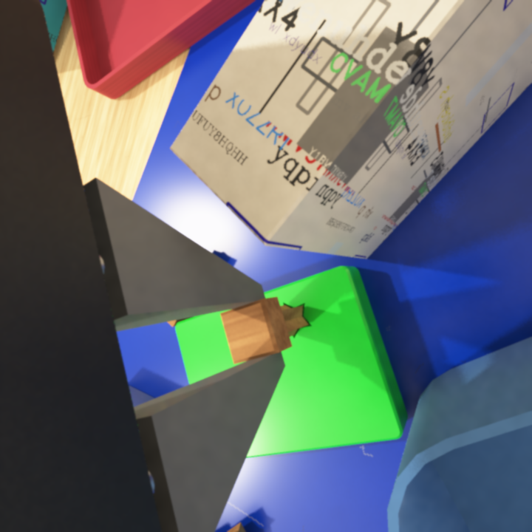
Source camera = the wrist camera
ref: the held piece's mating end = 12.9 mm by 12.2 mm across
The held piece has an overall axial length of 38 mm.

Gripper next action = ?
Move the held piece 1 mm away from the camera. Then guide it straight in.
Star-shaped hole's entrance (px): (293, 318)
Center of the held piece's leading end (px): (293, 318)
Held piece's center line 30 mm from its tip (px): (259, 328)
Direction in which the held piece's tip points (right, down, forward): [0.45, 0.01, 0.89]
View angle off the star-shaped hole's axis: 24°
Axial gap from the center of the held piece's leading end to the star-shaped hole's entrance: 2 mm
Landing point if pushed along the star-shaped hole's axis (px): (295, 318)
